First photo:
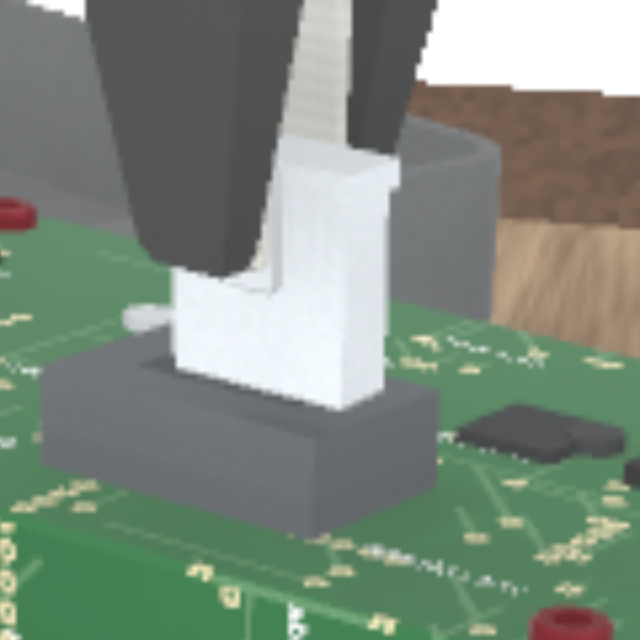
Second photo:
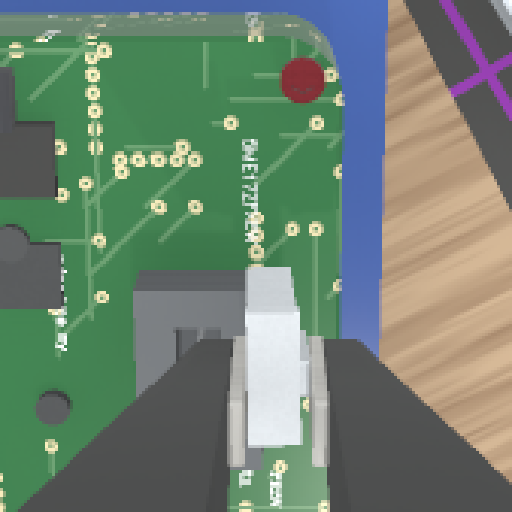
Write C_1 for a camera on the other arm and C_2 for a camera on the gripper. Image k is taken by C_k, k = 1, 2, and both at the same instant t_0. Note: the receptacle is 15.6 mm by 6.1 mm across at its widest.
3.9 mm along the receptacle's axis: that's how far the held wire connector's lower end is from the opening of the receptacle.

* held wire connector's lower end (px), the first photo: (278, 381)
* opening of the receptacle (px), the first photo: (239, 377)
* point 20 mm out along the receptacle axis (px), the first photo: (245, 110)
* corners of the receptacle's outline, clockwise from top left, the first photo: (135, 365), (183, 348), (345, 390), (298, 407)
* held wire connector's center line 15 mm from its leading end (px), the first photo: (280, 174)
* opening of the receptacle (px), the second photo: (199, 382)
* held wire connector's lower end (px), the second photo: (269, 321)
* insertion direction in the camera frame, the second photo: [0.00, -0.26, 0.97]
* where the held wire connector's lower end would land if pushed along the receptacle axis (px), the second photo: (269, 309)
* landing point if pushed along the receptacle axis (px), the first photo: (277, 434)
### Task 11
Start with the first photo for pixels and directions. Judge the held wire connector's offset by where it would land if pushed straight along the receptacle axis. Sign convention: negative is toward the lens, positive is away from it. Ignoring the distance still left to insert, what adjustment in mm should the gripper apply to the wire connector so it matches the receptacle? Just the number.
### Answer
13.8
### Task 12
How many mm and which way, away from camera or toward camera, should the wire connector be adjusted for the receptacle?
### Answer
13.8 mm away from the camera.
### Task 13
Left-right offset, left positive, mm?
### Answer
-2.9 mm
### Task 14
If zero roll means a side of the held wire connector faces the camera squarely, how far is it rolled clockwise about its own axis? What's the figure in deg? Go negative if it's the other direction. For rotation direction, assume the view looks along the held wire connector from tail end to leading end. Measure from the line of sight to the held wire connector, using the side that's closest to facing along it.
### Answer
35
